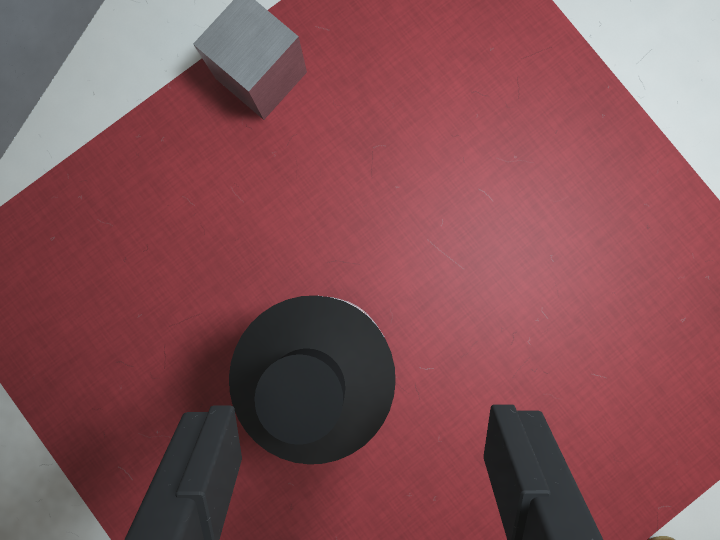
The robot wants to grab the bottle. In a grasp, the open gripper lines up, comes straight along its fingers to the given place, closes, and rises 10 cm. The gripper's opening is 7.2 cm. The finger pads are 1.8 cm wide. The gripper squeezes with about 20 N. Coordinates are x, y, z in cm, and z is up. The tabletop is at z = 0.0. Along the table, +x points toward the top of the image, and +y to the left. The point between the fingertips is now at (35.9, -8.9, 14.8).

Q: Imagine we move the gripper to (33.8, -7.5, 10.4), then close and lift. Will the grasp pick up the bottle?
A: No.

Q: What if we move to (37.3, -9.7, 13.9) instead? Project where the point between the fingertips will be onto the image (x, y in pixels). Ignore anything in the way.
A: (387, 377)

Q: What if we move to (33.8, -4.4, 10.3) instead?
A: (246, 455)
